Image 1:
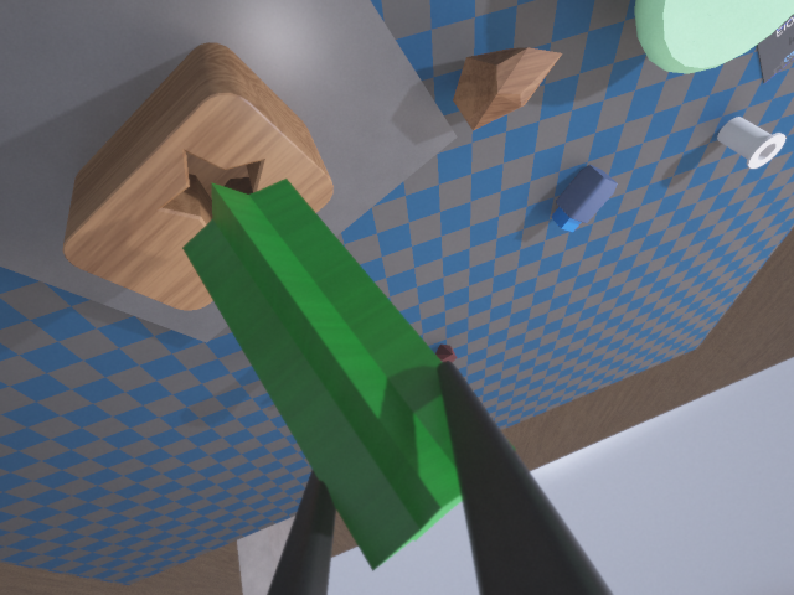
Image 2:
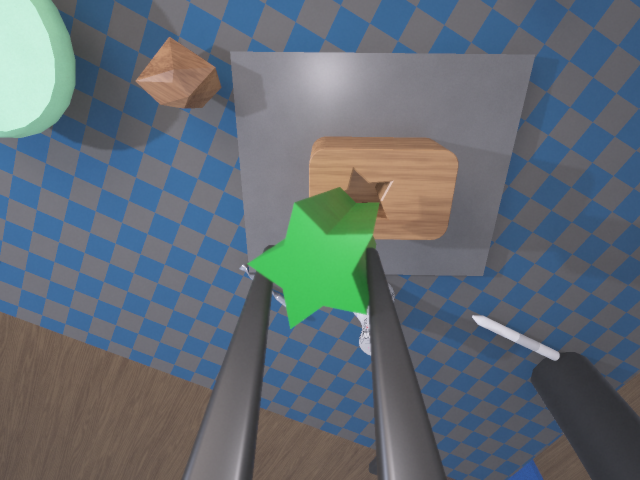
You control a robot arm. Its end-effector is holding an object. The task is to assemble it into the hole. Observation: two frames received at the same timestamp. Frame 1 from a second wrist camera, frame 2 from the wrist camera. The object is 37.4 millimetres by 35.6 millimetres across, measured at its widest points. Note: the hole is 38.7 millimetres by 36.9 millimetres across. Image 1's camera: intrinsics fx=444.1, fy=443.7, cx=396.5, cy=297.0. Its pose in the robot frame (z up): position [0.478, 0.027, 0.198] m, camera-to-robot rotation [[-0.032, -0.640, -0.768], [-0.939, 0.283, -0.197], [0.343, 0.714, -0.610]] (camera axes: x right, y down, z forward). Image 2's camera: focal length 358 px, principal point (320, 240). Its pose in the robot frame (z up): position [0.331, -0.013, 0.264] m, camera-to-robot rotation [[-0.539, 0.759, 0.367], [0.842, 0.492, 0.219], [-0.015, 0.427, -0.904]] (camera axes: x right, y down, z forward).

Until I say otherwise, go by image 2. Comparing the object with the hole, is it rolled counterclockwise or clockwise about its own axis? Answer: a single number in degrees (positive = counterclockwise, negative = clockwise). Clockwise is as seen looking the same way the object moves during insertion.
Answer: -0.7
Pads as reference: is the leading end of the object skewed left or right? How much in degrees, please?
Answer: Right, 9.8°
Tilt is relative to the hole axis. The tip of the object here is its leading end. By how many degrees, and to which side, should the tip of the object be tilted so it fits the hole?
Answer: 5.8° to the left
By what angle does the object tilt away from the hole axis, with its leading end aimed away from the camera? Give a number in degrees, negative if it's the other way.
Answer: 16.1
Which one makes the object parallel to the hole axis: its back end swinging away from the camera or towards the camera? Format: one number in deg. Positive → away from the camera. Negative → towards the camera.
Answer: 16.1
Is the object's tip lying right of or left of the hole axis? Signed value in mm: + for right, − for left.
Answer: -10
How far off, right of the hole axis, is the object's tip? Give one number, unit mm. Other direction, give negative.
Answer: -10
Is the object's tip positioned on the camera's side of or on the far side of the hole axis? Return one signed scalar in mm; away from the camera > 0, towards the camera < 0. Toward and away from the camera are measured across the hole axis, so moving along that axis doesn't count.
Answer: 0
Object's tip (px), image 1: (244, 223)
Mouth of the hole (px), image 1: (221, 198)
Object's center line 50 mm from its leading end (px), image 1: (326, 338)
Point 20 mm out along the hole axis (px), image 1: (228, 233)
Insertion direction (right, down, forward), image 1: [-0.34, -0.71, 0.61]
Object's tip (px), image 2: (348, 221)
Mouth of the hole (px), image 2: (362, 200)
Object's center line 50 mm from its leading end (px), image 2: (337, 237)
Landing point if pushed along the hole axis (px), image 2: (346, 204)
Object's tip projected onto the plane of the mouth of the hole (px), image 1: (234, 176)
